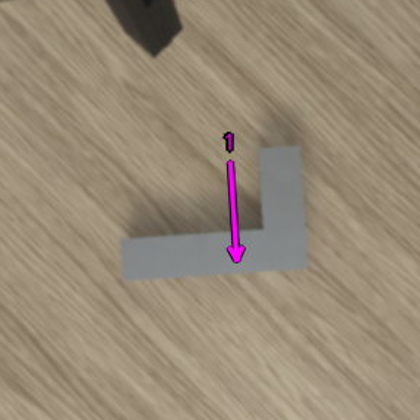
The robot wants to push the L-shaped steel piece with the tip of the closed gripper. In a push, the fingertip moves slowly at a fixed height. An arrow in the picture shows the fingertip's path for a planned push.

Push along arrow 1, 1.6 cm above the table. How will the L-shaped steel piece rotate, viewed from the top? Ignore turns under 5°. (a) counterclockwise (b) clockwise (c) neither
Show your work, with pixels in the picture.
The push goes from [230, 162] to [236, 259].
In the picture, it goes mostly down.
The center of mass is at [235, 233].
The push's line passes through the center of mass.
Pushing down, through the center of mass, slides it with almost no turn.
Answer: c
